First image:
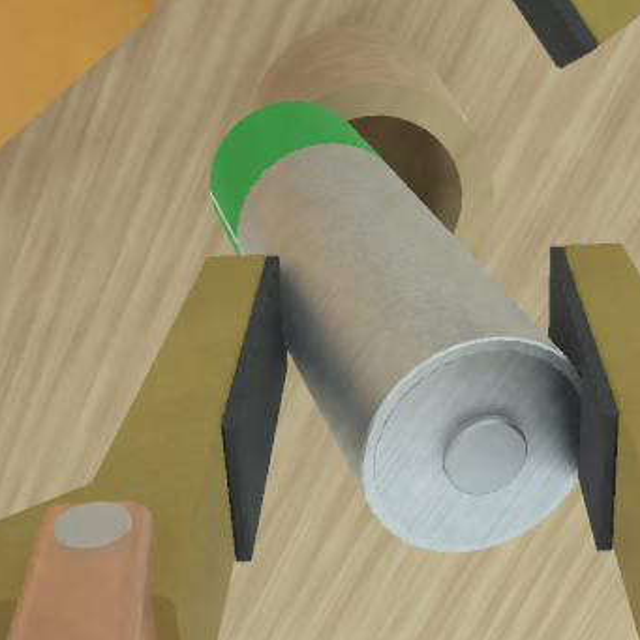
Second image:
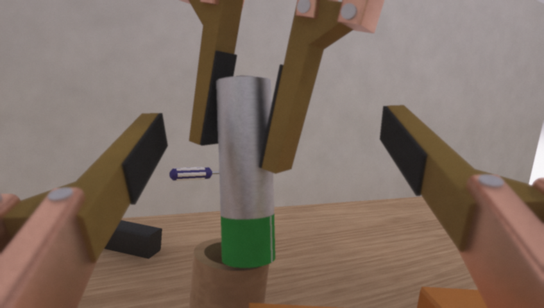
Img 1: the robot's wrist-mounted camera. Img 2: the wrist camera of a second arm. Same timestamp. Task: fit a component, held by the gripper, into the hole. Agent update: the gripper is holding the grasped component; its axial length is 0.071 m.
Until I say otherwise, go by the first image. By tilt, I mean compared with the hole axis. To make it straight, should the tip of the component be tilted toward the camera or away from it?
The tip should be tilted 4° away from the camera.
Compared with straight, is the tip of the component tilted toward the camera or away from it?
The tip is tilted 4° toward the camera.
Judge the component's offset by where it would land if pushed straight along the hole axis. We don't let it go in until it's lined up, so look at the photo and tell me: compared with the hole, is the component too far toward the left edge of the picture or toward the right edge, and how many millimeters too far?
Toward the left edge, 10.3 mm
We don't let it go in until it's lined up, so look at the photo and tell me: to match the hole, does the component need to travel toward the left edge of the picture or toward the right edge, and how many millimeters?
Toward the right edge, 10.3 mm
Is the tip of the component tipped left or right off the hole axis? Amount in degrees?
left, 10°
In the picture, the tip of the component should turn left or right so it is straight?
right
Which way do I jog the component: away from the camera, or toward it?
away
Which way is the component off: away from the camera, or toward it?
toward
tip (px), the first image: (290, 179)
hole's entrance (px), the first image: (375, 201)
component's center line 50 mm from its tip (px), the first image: (409, 348)
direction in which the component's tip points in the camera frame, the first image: [-0.31, -0.47, 0.83]
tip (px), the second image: (248, 259)
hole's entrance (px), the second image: (232, 252)
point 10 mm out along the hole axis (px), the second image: (234, 230)
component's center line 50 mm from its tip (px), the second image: (245, 132)
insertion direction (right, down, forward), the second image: [-0.11, 0.98, 0.16]
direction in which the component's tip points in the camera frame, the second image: [0.03, 1.00, 0.03]
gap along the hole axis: 2.2 mm
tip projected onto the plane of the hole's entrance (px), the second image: (248, 264)
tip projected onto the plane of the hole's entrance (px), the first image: (289, 174)
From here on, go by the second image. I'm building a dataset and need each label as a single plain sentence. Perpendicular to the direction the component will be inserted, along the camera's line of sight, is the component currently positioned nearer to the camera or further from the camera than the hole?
It is positioned nearer to the camera.
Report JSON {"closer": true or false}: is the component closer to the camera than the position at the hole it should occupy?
{"closer": true}
